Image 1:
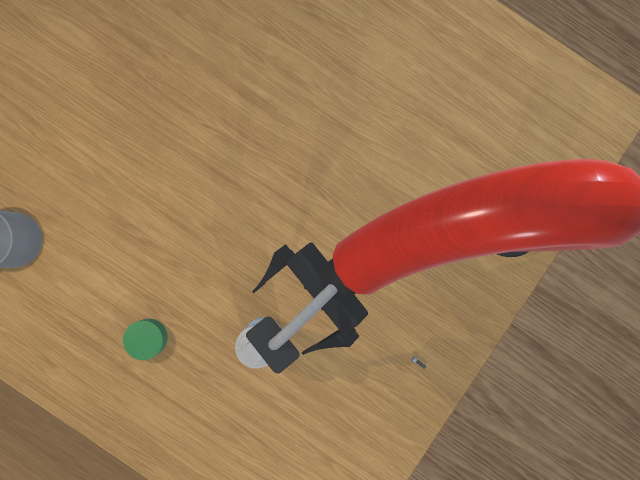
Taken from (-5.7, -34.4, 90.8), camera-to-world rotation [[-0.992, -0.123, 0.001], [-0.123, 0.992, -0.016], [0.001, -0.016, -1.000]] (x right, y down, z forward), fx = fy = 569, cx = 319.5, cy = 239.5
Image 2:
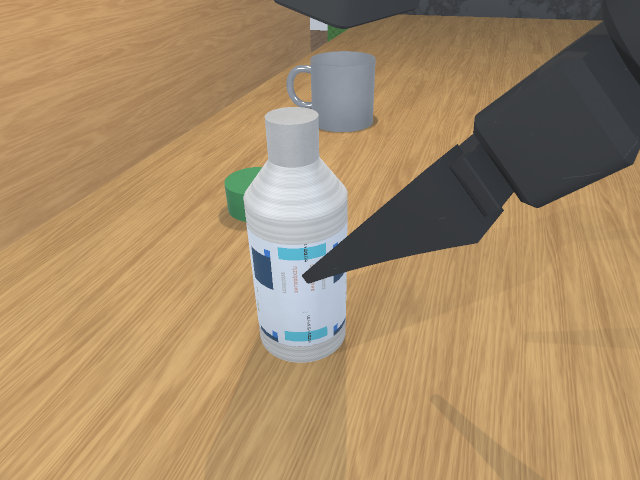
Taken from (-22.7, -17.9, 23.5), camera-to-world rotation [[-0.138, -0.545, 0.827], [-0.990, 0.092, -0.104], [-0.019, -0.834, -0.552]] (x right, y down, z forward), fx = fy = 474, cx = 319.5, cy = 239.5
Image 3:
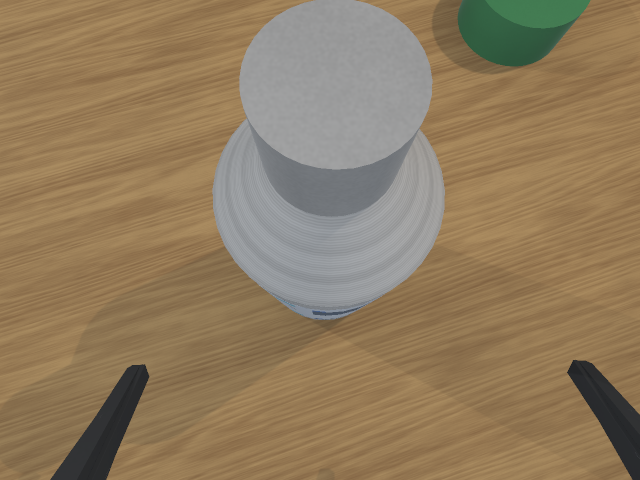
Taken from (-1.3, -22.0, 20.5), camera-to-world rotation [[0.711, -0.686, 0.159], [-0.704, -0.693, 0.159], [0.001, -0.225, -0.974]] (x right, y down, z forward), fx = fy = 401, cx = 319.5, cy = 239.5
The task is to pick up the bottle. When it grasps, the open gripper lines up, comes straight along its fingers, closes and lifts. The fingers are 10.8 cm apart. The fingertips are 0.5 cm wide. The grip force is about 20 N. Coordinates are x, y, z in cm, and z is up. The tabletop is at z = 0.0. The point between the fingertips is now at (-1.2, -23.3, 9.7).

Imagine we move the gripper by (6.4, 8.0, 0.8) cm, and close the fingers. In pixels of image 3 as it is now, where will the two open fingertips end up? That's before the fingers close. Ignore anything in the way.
(130, 7) and (499, 5)

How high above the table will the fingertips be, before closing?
10.6 cm

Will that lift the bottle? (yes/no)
yes

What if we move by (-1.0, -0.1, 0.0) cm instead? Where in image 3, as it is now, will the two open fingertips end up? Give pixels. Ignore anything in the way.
(119, 400) and (548, 396)

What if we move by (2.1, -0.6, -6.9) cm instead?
(260, 330) and (511, 327)

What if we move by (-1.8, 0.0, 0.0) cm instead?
(90, 424) and (524, 419)

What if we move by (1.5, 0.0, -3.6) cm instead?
(224, 329) and (532, 326)

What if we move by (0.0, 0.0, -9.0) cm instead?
(227, 352) and (454, 350)

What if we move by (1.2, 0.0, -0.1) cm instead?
(185, 334) and (597, 330)

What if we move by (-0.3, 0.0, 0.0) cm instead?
(139, 377) and (563, 373)
